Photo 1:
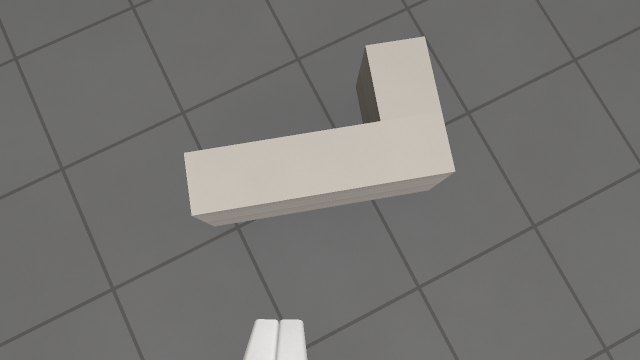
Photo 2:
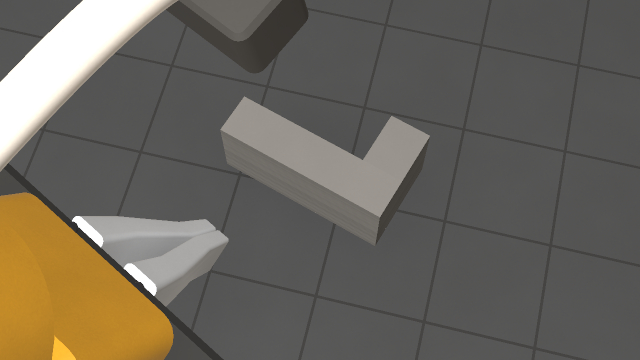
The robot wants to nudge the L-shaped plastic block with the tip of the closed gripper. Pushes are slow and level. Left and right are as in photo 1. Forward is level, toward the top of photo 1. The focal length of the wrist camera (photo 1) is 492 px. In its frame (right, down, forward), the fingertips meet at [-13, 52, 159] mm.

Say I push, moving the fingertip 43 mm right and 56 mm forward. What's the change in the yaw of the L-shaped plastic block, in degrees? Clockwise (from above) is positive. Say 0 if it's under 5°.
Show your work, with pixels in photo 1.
The push goes from [279, 341] to [405, 170].
In photo 1, it goes mostly up.
The center of mass is at [337, 154]. Projected to the push's height, it's at [336, 158].
The push's line passes right of the center of mass.
Pushing up, right of the center of mass, turns it counterclockwise.
Answer: -16

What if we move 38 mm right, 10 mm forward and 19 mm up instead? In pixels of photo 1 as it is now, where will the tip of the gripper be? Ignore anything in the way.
[407, 314]
